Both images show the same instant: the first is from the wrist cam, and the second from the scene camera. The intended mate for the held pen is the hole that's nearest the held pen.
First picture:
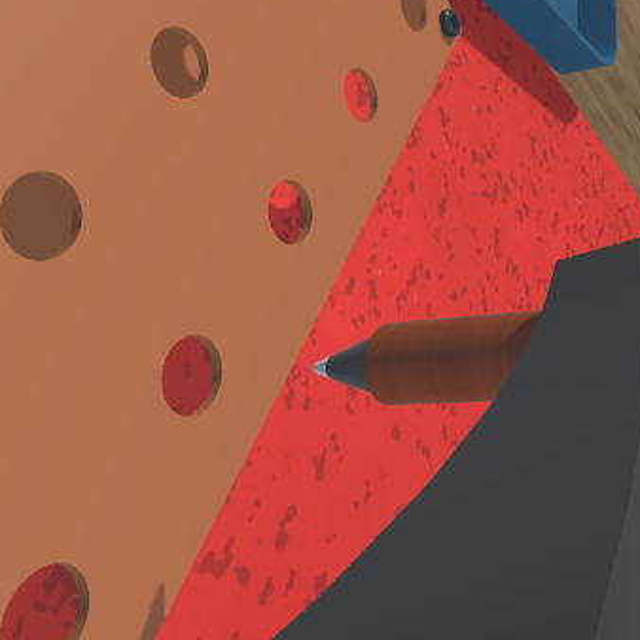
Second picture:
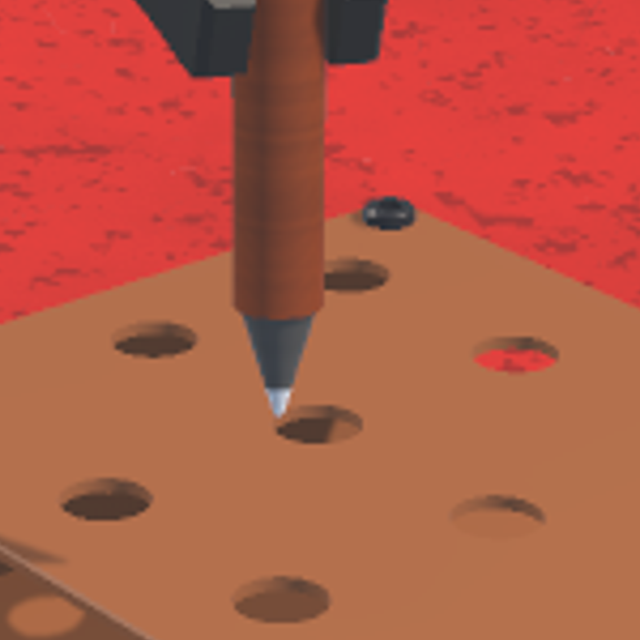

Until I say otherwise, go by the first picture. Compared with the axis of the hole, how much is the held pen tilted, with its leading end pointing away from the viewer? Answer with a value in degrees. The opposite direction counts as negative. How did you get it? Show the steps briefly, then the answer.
Leading end at [315, 368]
20 mm back along its center line: [446, 359]
If it were straight, that would be at [455, 355]
The difference has a component of 8.1 px toward the viewer
At about 4.46 px/mm, that's 8.1 / 4.46 = 1.8 mm
Its back end leans asin(1.8 / 20) = 5° that way, so its leading end points away from the viewer
Answer: 5
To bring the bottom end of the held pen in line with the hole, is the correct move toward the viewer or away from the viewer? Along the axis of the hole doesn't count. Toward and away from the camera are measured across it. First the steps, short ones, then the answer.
The first picture: leading end at [315, 368], hole at [192, 375]
The second picture: leading end at [278, 413], hole at [281, 600]
Let g be the gap along the axis, d the offset away from the first picture's camera, and s the offset downward in the first picture
s ≈ 0.5 mm
In the first picture it looks 14.0 mm out along the axis: 0.71 g + 0.71 d = 14.0
In the second picture it looks 19.1 mm out along the axis: 0.88 g - 0.46 d + 0.09 s = 19.1
Solving: g = 21.0 mm, d = -1.3 mm
Answer: away
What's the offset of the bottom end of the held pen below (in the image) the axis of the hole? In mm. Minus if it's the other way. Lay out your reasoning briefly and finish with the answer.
Leading end at [315, 368], hole at [192, 375]
Gap along the axis ≈ 21.0 mm
Pushed straight in, it lands at [185, 379]
Its miss has a component of 4.3 px toward the bottom of the picture
Scale that way ≈ 7.89 px/mm
Offset = 4.3 / 7.89 = 0.5 mm
Answer: 0.5
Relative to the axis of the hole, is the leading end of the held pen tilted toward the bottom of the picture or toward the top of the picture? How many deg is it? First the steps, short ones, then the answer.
Leading end at [315, 368]
20 mm back along its center line: [446, 359]
If it were straight, that would be at [455, 355]
The difference has a component of 3.5 px toward the bottom of the picture
At about 9.0 px/mm, that's 3.5 / 9.0 = 0.4 mm
Its back end leans asin(0.4 / 20) = 1° that way, so its leading end points toward the top of the picture
Answer: up, 1 degree
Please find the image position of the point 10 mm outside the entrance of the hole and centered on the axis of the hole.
[252, 369]
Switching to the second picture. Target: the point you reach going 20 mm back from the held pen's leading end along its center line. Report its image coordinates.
[278, 228]
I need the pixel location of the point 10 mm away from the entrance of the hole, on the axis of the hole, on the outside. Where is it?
[281, 514]
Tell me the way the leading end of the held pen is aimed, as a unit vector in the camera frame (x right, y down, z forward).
[0.01, 0.94, 0.34]
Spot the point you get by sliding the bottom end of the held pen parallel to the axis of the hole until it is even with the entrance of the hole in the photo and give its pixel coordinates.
[278, 594]
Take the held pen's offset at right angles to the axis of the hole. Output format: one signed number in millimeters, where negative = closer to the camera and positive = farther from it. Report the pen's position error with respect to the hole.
1.3
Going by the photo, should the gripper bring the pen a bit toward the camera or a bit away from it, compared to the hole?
A bit toward the camera, 1.3 mm.
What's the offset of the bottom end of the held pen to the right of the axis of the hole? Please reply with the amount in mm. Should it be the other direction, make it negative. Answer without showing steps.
-0.3
